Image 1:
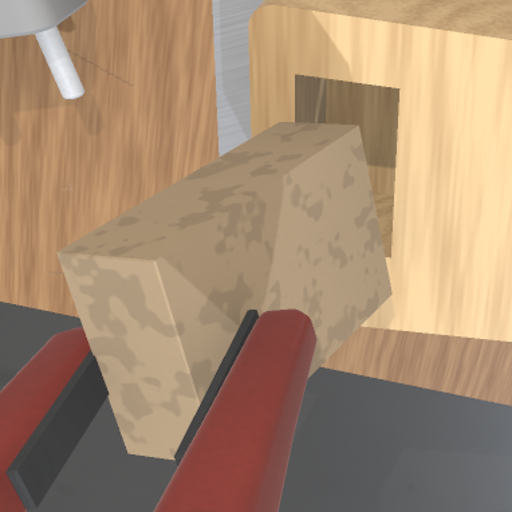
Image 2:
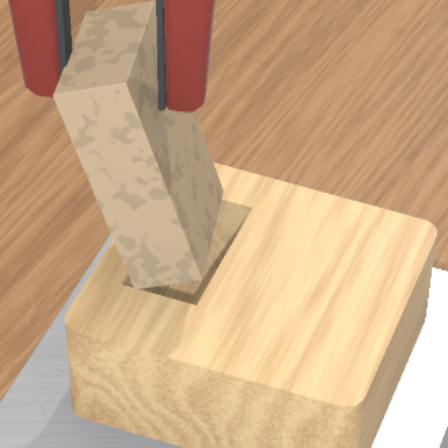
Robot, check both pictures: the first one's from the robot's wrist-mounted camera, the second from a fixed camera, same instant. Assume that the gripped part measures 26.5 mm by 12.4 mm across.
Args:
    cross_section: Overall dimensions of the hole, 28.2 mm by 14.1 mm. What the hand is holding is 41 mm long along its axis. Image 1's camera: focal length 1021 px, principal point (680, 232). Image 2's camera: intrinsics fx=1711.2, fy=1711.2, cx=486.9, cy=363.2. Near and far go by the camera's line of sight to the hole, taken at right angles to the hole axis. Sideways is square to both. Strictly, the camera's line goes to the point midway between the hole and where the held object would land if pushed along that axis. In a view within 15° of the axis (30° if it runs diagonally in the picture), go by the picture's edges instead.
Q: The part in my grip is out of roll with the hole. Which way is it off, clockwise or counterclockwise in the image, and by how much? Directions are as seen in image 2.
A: Counterclockwise, by 14°.
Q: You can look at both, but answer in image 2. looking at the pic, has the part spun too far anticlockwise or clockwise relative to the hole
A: anticlockwise
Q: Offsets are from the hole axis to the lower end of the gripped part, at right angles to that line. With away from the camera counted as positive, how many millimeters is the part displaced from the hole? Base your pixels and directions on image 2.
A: -3.6 mm
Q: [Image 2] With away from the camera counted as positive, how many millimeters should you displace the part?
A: 3.6 mm
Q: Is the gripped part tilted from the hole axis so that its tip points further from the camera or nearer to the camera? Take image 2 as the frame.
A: Nearer
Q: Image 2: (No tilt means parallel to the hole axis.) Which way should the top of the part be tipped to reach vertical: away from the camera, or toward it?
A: toward
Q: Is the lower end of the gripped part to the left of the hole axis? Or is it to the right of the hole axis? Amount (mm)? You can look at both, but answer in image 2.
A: 1.5 mm left
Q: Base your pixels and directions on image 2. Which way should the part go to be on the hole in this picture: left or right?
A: right
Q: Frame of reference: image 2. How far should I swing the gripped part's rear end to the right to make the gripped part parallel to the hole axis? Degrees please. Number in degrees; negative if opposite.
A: 17
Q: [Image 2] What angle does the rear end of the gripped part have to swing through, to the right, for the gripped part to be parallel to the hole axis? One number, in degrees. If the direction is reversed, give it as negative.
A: 17
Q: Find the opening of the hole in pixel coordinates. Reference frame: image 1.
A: (345, 170)
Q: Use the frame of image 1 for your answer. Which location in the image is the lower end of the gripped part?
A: (338, 209)
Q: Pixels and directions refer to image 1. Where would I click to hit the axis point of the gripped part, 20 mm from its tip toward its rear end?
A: (254, 275)
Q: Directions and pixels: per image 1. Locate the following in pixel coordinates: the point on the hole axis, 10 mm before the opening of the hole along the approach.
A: (330, 204)
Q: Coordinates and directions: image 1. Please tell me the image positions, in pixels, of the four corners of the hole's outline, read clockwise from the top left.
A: (294, 74), (399, 88), (391, 257), (295, 247)
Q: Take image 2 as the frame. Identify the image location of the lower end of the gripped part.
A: (180, 239)
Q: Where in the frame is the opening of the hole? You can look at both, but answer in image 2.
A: (188, 244)
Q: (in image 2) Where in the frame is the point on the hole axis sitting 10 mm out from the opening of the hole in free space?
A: (188, 203)
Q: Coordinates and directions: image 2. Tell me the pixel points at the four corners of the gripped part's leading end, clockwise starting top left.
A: (160, 201), (223, 191), (202, 280), (134, 290)
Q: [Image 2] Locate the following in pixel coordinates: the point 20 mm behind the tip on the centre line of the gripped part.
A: (145, 148)
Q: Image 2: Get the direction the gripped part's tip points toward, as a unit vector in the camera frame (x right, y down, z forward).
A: [0.19, 0.74, 0.64]
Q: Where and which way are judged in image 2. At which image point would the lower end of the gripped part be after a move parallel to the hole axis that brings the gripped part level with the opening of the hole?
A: (180, 258)
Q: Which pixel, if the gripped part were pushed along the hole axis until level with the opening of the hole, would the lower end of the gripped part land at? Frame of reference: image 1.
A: (345, 194)
